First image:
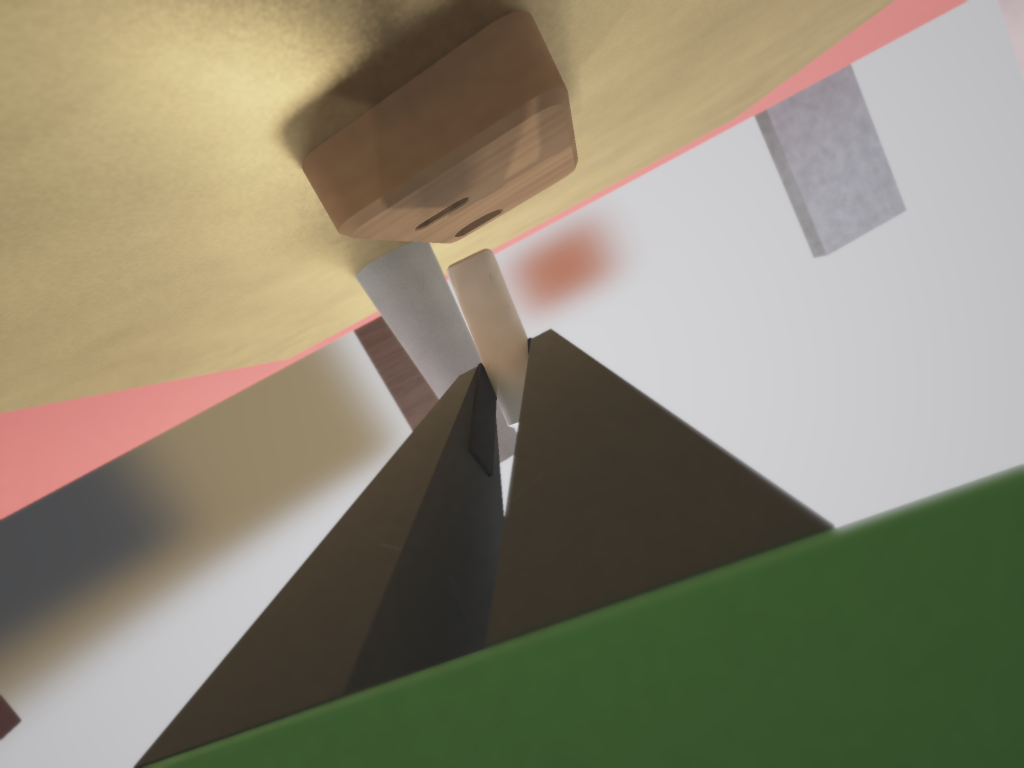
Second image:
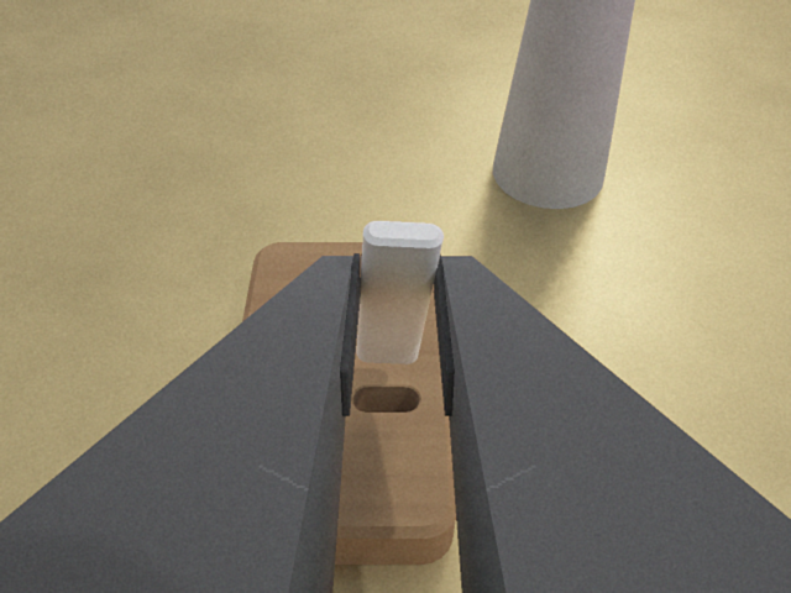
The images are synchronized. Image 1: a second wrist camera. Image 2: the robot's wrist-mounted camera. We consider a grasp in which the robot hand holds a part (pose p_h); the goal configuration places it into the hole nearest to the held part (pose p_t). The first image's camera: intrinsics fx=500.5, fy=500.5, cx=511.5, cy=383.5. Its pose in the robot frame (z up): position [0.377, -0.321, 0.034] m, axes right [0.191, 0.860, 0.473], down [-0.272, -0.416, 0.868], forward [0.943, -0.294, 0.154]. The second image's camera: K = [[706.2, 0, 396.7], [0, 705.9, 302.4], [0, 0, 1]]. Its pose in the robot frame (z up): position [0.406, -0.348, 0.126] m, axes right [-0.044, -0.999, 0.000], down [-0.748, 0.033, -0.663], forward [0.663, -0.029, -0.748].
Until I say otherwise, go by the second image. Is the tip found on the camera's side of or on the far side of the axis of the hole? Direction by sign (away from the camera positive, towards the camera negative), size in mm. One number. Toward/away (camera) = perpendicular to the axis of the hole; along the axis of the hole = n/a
+3.0
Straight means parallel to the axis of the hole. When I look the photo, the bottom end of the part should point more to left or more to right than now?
right
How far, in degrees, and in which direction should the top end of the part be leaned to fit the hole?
4.0° to the left
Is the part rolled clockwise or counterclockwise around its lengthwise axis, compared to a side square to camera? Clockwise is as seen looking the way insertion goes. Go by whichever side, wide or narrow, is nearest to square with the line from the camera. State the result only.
Counterclockwise
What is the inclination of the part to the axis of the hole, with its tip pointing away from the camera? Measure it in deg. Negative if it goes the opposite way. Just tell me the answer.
+10.3
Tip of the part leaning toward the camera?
No
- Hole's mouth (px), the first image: (442, 214)
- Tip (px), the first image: (468, 258)
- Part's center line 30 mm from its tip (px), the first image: (520, 387)
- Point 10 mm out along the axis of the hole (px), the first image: (466, 258)
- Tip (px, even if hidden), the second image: (387, 354)
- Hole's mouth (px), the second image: (386, 398)
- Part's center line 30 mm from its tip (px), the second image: (399, 261)
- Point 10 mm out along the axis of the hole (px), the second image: (385, 367)
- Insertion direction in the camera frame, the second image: [0.00, 0.66, 0.75]
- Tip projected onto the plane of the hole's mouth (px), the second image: (387, 385)
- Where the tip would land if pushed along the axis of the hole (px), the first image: (445, 215)
